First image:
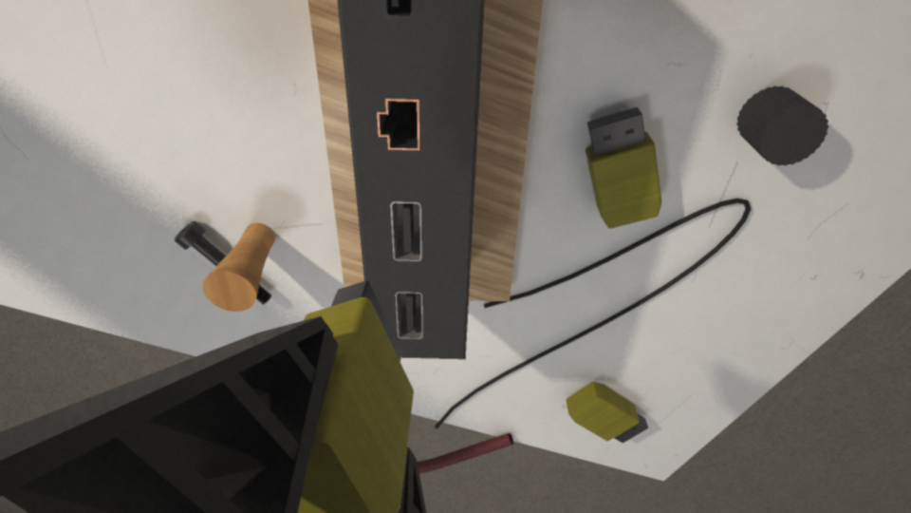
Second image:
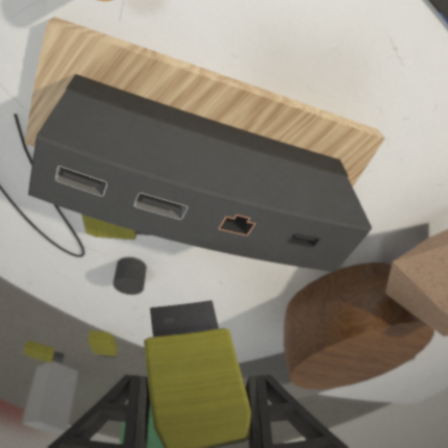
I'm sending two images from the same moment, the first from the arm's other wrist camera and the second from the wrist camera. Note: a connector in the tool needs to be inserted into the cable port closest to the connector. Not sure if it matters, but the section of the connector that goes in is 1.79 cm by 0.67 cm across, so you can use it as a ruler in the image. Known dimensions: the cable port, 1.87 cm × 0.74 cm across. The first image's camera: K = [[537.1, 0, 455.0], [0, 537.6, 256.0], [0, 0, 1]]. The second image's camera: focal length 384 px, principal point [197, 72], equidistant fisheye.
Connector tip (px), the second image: [181, 308]
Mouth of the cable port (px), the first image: [406, 232]
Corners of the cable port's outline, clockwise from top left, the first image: [391, 202], [419, 203], [420, 260], [394, 259]
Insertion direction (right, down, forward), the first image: [0.01, -0.59, 0.81]
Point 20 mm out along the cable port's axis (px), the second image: [156, 246]
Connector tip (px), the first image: [370, 321]
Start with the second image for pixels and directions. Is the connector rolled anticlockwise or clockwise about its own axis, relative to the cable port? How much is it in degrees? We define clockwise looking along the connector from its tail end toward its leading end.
Anticlockwise, 20.7 degrees
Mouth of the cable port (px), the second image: [160, 206]
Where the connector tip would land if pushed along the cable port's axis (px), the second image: [185, 207]
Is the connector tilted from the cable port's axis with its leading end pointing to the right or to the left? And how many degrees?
Left, 9.7 degrees
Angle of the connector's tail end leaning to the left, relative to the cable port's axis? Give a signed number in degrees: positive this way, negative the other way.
-9.7
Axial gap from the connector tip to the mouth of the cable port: 44.7 mm
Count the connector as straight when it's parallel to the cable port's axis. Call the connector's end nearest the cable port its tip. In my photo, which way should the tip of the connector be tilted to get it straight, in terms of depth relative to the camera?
Away from the camera
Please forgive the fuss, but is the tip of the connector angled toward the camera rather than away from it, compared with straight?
Yes
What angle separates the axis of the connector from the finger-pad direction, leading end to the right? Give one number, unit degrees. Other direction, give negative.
-9.4
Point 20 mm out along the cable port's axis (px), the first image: [399, 278]
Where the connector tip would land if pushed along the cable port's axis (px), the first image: [393, 205]
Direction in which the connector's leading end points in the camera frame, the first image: [0.01, -0.44, 0.90]
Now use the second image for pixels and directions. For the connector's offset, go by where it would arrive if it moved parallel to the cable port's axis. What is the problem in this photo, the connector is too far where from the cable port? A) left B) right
B
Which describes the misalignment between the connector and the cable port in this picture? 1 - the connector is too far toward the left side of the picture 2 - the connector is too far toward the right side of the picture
2
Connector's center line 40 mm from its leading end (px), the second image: [205, 439]
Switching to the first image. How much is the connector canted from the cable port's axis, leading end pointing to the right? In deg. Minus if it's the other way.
+2.0
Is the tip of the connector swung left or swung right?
It's swung right.
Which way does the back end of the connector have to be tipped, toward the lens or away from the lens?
Away from the lens
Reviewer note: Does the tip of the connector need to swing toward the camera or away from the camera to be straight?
The tip needs to swing 9.8° toward the camera.
